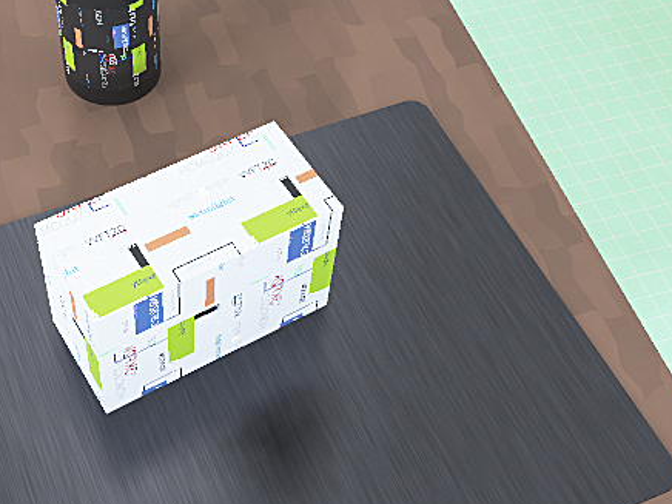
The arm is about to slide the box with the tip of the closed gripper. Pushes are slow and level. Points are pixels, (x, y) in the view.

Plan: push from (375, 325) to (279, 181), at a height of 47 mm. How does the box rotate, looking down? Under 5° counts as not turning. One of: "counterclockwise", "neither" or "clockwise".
counterclockwise
